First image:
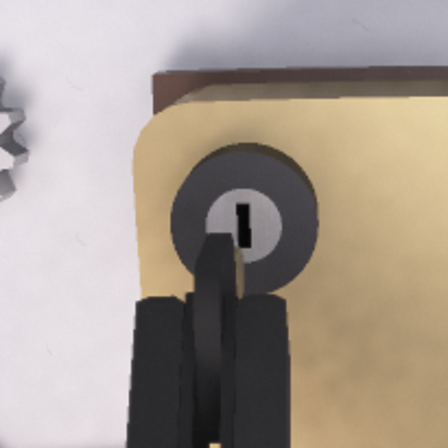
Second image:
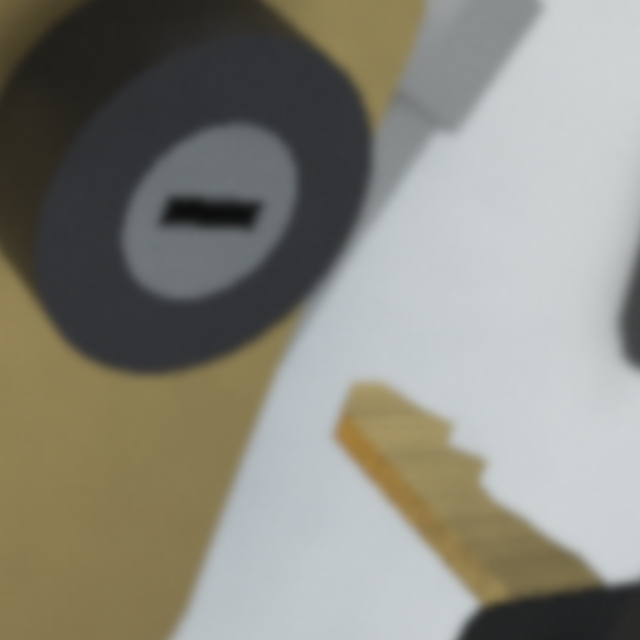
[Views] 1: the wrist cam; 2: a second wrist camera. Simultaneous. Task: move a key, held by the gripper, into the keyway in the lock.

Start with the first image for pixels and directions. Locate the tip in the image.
(237, 262)

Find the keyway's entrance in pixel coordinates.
(243, 225)

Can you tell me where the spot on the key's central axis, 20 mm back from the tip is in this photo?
(227, 303)

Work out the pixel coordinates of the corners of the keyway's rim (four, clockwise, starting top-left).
(236, 203), (249, 203), (251, 248), (237, 248)

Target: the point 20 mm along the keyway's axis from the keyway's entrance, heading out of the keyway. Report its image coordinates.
(234, 255)

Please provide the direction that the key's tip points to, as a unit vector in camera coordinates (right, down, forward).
[0.04, -0.25, 0.97]

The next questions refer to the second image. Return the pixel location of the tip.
(361, 393)

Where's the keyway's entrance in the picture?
(211, 212)

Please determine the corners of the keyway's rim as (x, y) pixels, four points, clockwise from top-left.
(167, 193), (265, 200), (253, 231), (156, 226)

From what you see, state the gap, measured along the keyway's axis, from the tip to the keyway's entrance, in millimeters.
22

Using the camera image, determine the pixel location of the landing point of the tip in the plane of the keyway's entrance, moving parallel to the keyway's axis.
(201, 219)

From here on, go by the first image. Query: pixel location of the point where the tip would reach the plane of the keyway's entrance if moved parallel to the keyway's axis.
(246, 229)

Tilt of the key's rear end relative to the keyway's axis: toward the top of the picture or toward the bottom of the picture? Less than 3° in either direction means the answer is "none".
none

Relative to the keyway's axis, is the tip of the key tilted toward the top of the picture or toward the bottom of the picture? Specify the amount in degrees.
0°

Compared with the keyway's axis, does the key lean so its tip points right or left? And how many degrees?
0°

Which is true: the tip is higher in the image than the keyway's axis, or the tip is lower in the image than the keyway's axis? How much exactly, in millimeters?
1 mm lower

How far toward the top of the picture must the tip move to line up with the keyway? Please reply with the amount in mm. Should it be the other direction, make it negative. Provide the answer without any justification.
1
